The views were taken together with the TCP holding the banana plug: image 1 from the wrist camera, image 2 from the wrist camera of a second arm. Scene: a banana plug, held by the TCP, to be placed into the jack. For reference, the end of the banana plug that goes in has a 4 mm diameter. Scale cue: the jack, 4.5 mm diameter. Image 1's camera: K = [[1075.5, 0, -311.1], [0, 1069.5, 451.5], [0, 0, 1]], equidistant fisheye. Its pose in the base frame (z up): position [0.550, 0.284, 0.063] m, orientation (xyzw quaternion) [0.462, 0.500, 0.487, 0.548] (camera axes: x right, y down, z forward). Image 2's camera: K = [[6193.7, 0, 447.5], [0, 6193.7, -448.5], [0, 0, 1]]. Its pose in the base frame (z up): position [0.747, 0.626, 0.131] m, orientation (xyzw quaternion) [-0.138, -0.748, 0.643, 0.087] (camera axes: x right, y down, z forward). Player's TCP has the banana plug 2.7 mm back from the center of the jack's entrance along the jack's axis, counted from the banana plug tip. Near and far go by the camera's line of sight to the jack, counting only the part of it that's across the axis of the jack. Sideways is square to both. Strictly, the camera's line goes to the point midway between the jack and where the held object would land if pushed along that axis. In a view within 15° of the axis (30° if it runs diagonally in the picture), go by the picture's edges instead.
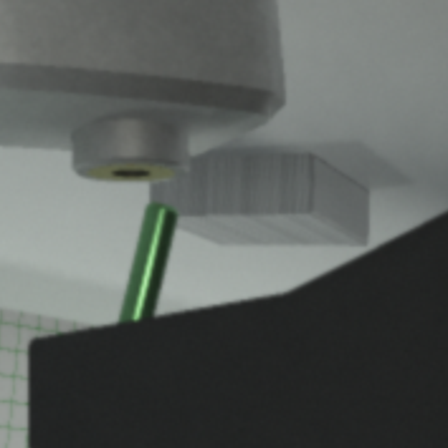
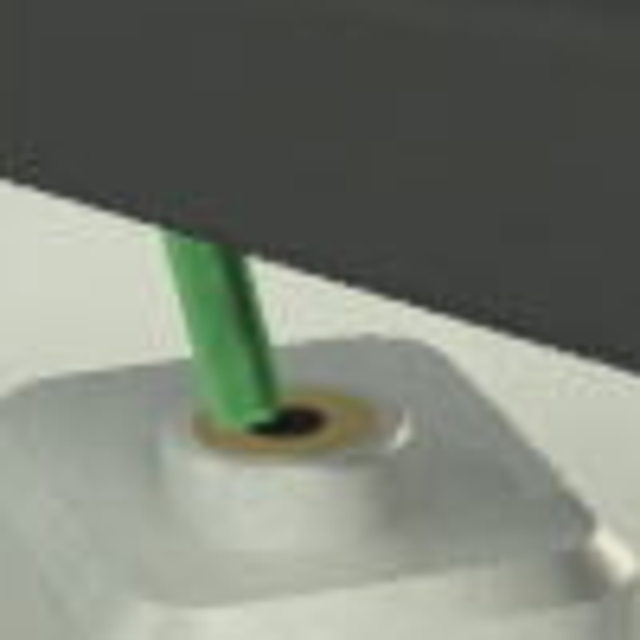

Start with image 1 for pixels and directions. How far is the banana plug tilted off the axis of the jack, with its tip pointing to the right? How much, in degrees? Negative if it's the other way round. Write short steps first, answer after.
Tip at (163, 204)
10 mm back along its center line: (143, 289)
If it were straight, that would be at (164, 291)
The difference has a component of 21.3 px to the left
At about 8.6 px/mm, that's 21.3 / 8.6 = 2.5 mm
Its tail end leans asin(2.5 / 10) = 14° that way, so its tip points to the right
=> 14
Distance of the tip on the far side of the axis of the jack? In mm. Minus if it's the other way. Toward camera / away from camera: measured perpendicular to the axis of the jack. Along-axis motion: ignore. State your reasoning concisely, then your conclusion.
Image 1: tip at (163, 204), jack at (131, 172)
Image 2: tip at (251, 419), jack at (284, 422)
Let g be the gap along the axis, d the offset away from image 1's camera, and s the offset to the right in image 1
s ≈ 3.6 mm
In image 1 it looks 3.6 mm out along the axis: 0.98 g + 0.19 d = 3.6
In image 2 it looks -1.7 mm across the axis (right is positive): -0.77 d + 0.64 s = -1.7
Solving: g = 2.7 mm, d = 5.2 mm
=> 5.2
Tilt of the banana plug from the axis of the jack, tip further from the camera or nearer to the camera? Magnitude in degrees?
5° nearer
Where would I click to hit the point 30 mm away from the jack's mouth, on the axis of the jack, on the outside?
(130, 446)
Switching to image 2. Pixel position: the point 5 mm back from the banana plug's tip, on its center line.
(226, 325)
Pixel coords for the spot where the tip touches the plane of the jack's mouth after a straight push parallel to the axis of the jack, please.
(252, 468)
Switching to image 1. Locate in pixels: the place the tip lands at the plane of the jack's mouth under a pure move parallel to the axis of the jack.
(162, 181)
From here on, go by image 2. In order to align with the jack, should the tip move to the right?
Yes
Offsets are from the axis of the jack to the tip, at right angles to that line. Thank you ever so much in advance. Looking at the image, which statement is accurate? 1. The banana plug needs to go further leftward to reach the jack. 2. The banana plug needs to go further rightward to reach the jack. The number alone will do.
2
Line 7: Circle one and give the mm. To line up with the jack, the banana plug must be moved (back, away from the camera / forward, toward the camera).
Back, away from the camera, 6.1 mm
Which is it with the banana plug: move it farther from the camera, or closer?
Move it farther from the camera, 6.1 mm.
